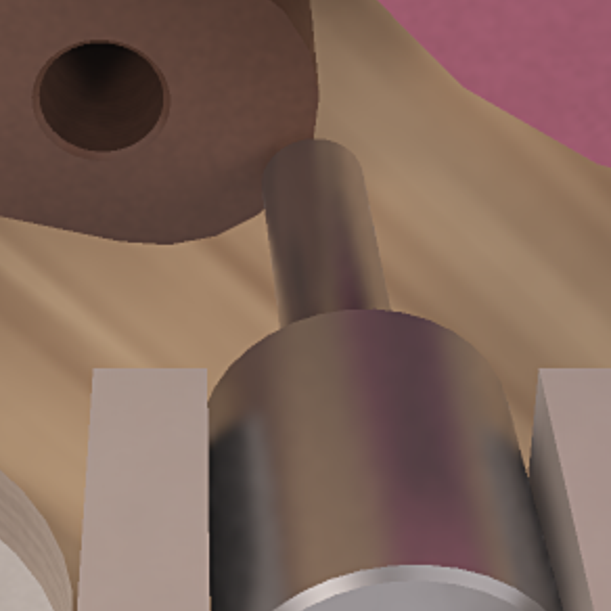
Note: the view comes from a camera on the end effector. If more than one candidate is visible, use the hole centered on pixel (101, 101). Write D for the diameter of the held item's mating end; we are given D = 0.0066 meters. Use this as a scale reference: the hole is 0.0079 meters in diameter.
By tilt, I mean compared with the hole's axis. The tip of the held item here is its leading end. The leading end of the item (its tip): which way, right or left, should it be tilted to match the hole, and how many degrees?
Right, 2°
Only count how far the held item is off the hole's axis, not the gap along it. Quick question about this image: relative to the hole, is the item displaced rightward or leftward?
It's displaced rightward.
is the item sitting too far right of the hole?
yes
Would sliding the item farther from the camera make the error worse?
Yes
